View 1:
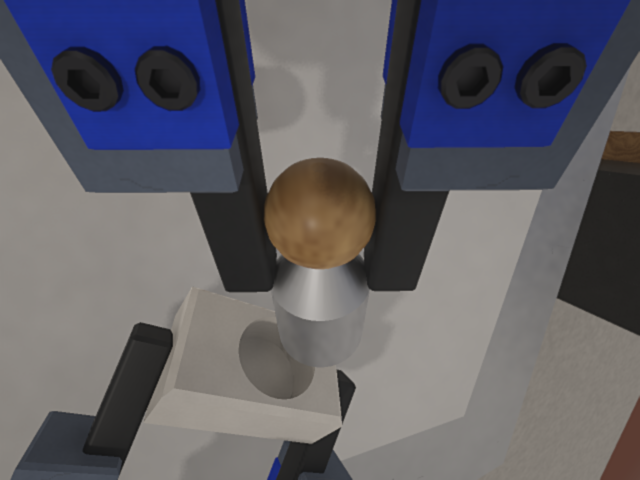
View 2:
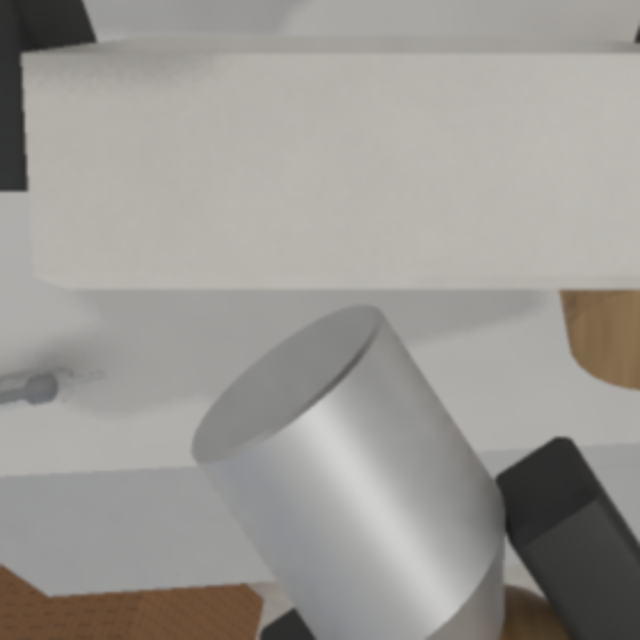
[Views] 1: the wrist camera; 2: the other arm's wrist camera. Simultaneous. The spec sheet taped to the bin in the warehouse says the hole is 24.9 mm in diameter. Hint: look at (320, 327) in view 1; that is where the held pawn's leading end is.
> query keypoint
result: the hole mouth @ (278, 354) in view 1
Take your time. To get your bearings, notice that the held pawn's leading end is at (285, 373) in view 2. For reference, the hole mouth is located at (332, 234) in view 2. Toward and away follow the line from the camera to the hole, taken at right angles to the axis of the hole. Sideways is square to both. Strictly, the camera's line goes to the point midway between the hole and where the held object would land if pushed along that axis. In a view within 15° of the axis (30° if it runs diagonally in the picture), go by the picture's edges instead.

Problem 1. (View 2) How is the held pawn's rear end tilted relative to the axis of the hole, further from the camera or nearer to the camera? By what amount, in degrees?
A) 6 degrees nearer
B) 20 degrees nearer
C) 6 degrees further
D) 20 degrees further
A
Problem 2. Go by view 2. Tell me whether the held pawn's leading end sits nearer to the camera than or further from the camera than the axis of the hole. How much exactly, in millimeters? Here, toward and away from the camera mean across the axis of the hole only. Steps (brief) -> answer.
View 2: leading end at (285, 373), hole at (332, 234)
View 1: leading end at (320, 327), hole at (278, 354)
Let g be the gap along the axis, d the offset away from view 2's camera, and s the offset to the right in view 2
s ≈ -4.8 mm
In view 2 it looks 13.8 mm out along the axis: 0.95 g - 0.3 d - 0.01 s = 13.8
In view 1 it looks 13.1 mm out along the axis: 0.62 g + 0.64 d - 0.46 s = 13.1
Solving: g = 15.2 mm, d = 2.3 mm
Final answer: 2.3 mm further
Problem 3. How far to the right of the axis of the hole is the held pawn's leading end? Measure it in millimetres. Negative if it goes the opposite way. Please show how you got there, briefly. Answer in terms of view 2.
Leading end at (285, 373), hole at (332, 234)
Gap along the axis ≈ 15.2 mm
Pushed straight in, it lands at (283, 228)
Its miss has a component of 48.7 px to the left
Scale that way ≈ 10.24 px/mm
Offset = 48.7 / 10.24 = 4.8 mm
Final answer: -4.8
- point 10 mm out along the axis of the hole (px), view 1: (296, 338)
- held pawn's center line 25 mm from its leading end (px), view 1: (320, 270)
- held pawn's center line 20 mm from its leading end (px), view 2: (392, 532)
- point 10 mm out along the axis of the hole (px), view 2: (332, 333)
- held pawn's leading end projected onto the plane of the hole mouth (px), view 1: (293, 352)
